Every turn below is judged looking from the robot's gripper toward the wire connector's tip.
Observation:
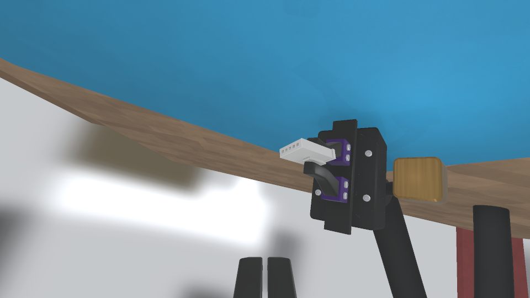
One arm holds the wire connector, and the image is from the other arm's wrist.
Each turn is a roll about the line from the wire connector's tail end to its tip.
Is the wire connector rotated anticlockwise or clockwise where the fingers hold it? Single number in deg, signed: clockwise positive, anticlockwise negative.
14
